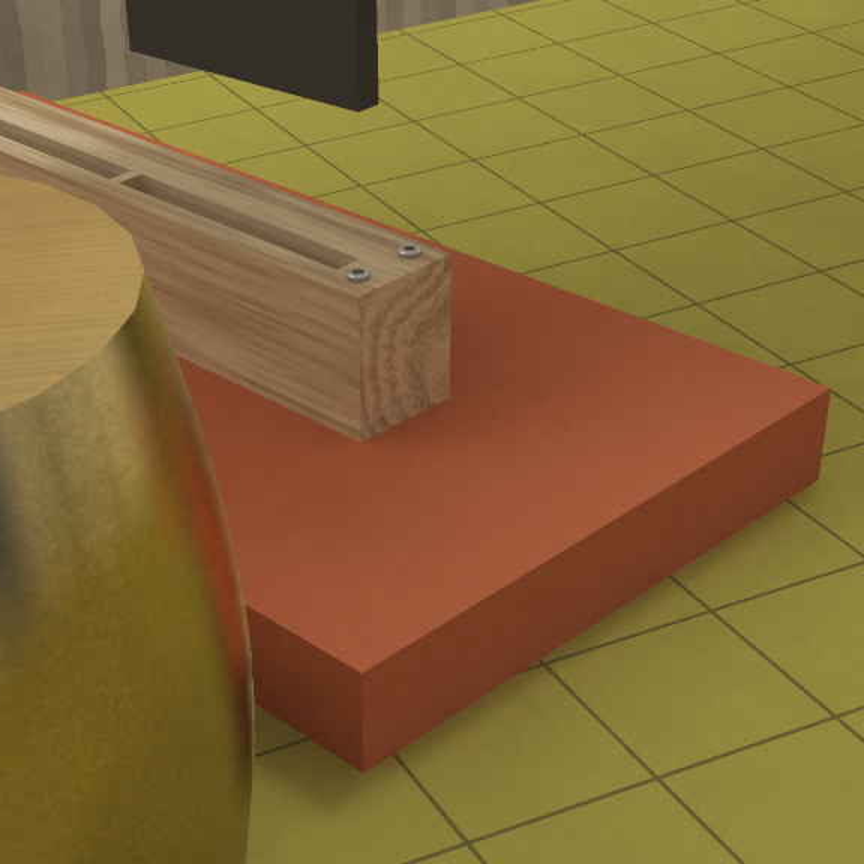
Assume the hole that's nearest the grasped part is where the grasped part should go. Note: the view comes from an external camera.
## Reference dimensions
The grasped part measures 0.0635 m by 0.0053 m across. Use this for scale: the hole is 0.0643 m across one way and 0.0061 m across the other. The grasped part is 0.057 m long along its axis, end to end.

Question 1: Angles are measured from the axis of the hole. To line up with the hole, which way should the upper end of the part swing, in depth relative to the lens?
Toward the lens
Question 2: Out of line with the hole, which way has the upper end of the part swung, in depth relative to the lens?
Away from the lens
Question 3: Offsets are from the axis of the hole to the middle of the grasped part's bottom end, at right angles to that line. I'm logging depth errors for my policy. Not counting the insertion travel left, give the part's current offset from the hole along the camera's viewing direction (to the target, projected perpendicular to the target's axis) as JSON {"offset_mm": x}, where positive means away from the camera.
{"offset_mm": 3.6}
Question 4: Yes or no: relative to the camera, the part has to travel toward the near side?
Yes
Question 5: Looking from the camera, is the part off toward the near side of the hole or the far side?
Far side
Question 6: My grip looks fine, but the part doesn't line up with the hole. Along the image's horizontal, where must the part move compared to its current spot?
To the left of it.
